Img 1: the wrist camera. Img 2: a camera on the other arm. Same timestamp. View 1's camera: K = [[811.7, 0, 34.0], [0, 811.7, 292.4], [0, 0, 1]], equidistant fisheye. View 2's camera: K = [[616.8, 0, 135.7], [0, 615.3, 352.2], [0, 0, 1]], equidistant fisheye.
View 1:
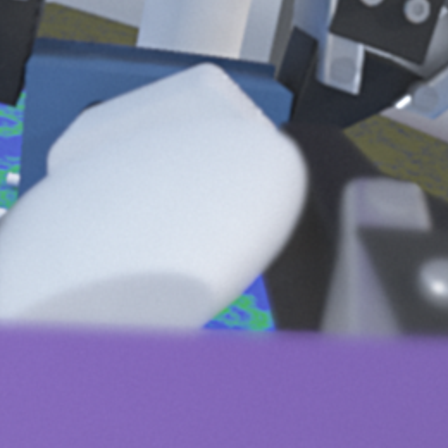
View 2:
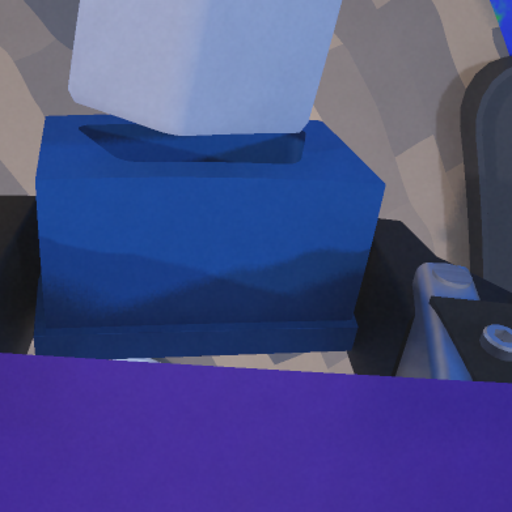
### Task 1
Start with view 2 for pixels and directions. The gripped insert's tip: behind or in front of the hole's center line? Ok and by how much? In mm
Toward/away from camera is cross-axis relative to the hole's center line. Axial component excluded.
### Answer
5 mm in front

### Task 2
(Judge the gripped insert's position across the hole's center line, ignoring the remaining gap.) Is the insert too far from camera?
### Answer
No

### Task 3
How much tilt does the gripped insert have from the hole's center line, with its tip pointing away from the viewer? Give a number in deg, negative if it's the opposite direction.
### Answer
-1.6

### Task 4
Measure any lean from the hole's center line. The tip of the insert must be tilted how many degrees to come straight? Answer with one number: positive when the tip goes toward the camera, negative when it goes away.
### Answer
-1.6°

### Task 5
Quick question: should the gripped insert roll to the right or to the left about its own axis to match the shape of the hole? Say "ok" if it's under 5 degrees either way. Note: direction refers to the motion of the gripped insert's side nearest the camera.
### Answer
left

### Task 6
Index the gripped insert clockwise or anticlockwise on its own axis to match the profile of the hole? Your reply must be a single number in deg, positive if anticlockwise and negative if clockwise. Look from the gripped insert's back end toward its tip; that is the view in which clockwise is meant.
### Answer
-29.3
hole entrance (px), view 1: (152, 151)
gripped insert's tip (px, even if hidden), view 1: (162, 129)
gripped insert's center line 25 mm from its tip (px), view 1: (147, 173)
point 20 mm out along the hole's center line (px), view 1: (161, 189)
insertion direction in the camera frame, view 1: [0.08, -0.41, 0.91]
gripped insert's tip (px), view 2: (208, 113)
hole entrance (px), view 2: (202, 141)
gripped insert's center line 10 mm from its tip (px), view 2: (227, 30)
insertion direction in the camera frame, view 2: [-0.02, 0.77, 0.64]
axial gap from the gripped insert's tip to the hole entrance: 5 mm
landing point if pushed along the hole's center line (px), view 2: (205, 155)
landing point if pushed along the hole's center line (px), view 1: (160, 121)

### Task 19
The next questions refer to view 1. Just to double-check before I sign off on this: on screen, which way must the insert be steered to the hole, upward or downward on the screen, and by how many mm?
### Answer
Downward, 5 mm

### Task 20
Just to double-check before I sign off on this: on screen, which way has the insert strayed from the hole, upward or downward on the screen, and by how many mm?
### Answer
Upward, 5 mm

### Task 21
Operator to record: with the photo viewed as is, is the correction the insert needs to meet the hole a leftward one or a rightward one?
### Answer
Leftward

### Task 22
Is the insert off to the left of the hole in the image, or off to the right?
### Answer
It's off to the right.
